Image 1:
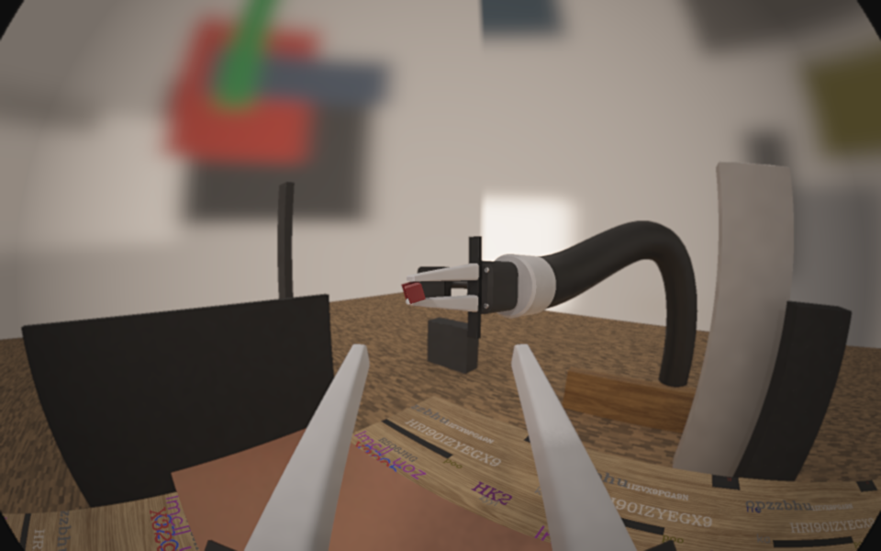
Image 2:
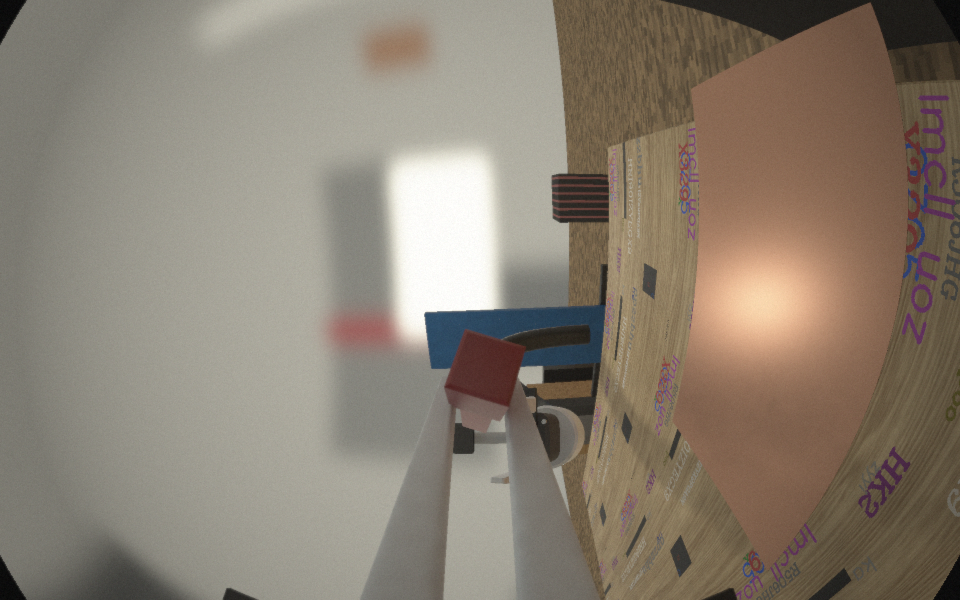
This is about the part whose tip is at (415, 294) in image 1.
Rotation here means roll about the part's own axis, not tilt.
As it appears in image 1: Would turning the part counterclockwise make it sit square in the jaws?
no
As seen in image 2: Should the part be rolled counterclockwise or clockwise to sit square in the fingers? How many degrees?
counterclockwise, 17°
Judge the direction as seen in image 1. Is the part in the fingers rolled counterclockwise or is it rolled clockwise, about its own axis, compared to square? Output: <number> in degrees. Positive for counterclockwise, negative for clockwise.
17
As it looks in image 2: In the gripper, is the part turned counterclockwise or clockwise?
clockwise
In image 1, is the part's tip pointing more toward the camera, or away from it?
toward
